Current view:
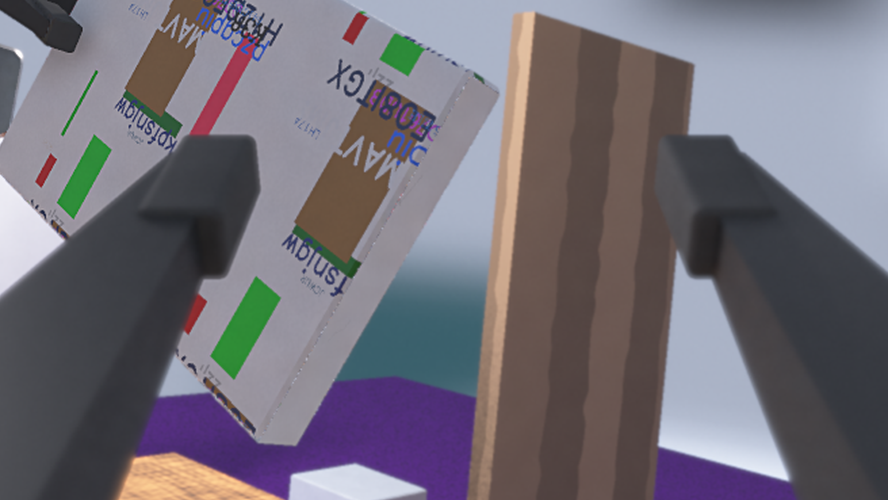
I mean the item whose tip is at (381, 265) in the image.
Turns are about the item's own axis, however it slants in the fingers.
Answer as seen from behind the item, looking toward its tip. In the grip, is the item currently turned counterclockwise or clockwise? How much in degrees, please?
Counterclockwise, 7 degrees
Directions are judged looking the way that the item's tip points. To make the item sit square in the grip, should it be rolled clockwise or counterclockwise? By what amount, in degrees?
Clockwise, 7 degrees
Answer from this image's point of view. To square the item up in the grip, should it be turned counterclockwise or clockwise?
Counterclockwise
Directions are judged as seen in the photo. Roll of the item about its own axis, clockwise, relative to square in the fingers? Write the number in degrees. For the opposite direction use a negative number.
7
